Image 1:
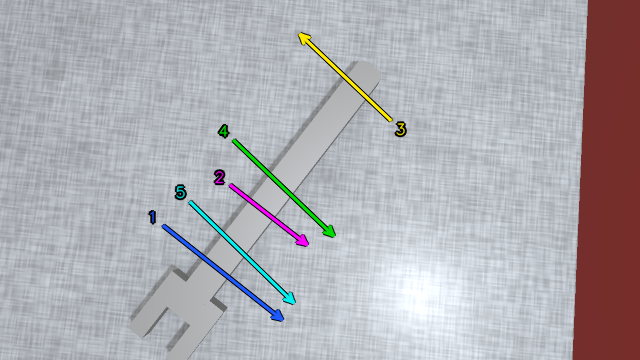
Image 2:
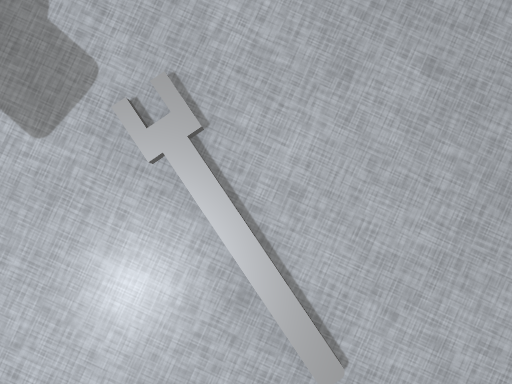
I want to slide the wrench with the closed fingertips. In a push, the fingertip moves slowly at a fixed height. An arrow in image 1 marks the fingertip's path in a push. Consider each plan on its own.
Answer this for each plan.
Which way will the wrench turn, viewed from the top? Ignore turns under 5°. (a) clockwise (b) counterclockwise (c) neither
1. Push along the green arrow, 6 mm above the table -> a
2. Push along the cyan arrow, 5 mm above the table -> b
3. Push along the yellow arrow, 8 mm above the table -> b
